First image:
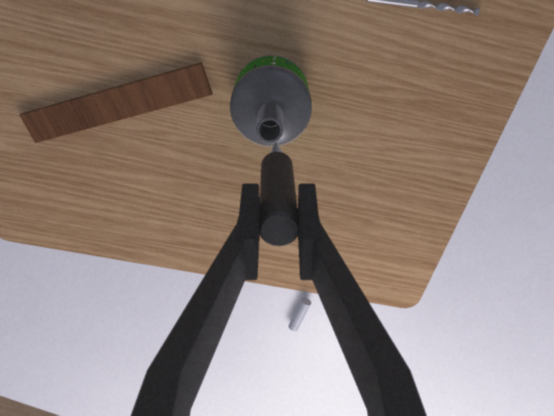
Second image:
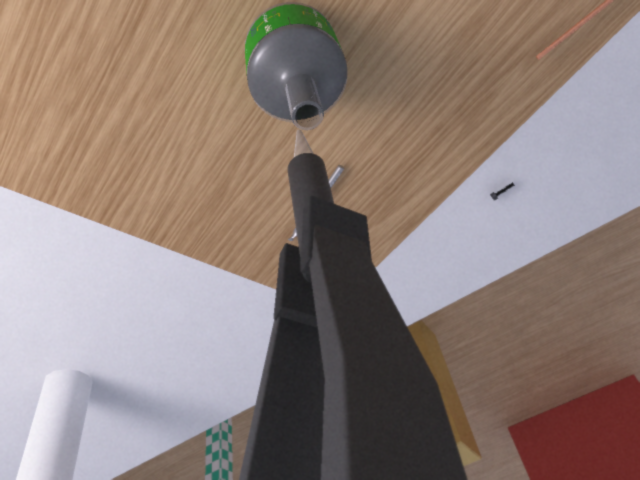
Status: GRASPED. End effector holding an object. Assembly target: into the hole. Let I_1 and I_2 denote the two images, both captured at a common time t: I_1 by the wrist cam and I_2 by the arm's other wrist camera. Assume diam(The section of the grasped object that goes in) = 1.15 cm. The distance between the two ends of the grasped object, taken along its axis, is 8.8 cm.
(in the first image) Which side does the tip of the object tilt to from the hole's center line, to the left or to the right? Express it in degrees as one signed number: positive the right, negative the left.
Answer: -1

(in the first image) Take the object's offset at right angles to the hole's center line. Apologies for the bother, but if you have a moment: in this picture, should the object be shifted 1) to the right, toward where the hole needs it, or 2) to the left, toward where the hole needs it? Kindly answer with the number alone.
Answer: 2

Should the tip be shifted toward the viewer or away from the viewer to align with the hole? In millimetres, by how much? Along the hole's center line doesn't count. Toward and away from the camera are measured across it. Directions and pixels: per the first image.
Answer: 4.1 mm toward

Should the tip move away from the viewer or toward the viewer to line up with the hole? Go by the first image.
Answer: toward

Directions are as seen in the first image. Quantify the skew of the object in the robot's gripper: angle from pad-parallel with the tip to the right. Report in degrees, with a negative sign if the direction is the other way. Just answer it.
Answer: -1
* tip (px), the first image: (276, 144)
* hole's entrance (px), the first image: (269, 130)
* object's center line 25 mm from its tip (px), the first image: (276, 162)
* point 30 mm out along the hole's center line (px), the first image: (268, 150)
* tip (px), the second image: (299, 131)
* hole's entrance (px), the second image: (307, 116)
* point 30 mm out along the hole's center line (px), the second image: (316, 150)
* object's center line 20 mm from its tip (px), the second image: (303, 156)
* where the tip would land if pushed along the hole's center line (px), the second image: (296, 120)
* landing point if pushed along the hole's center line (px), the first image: (276, 137)

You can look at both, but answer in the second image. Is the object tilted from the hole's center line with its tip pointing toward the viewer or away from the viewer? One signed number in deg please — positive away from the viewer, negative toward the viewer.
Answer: -1

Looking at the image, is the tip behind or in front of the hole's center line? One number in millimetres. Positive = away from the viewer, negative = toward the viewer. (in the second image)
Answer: +0.6

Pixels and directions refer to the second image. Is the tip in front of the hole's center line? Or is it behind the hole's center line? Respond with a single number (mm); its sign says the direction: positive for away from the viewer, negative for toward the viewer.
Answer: +0.6
